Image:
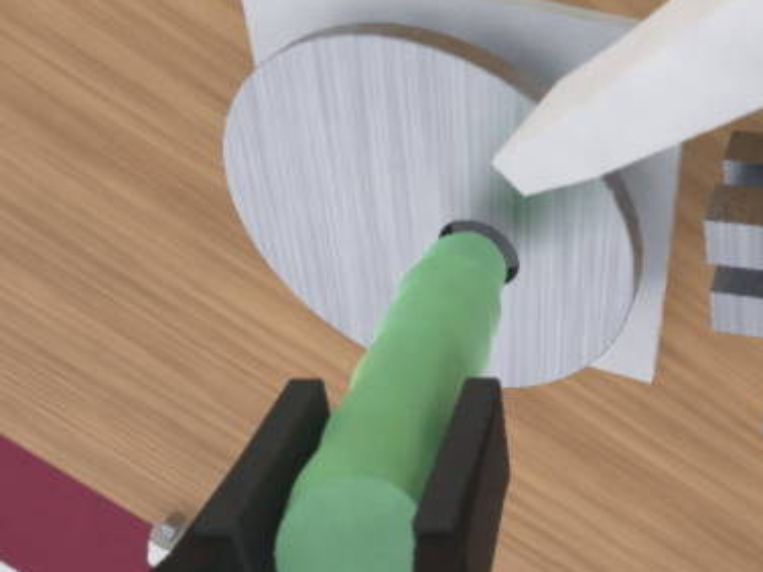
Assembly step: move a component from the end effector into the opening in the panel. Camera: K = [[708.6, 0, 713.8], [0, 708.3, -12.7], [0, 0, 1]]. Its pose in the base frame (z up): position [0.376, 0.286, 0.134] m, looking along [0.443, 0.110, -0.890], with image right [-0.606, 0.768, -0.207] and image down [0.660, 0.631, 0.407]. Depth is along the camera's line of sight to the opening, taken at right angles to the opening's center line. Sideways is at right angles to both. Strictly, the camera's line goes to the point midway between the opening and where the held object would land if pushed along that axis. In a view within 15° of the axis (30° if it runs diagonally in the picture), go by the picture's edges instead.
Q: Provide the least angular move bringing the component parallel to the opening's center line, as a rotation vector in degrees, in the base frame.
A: [6, 22, 0]

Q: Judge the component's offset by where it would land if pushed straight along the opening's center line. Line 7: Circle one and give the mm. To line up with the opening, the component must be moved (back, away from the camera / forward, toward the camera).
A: Back, away from the camera, 2.6 mm

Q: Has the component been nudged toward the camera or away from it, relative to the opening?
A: Toward it

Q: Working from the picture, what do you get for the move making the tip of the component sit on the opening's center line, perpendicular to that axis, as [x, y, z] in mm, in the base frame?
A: [2.5, 1.4, 0.0]

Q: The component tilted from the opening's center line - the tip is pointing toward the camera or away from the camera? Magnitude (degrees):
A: away, 22°

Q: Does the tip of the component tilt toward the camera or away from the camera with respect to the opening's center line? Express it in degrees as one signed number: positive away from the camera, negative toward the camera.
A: 22

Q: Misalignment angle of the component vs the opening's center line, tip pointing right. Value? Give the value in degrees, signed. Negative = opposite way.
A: -8

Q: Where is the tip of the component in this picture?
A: (466, 263)

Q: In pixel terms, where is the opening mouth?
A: (478, 254)

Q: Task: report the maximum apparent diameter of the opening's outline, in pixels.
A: 88 px

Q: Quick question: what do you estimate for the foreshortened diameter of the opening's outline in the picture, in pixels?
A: 58 px

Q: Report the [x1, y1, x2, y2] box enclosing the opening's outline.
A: [438, 219, 518, 286]

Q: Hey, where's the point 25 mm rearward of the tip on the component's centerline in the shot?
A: (437, 336)

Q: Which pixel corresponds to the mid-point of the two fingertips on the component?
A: (404, 428)

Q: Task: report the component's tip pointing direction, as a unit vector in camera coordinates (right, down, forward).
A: [-0.12, -0.19, 0.97]

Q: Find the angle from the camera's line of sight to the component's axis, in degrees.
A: 33°

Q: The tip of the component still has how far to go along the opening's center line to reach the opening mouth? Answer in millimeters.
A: 5.5 mm
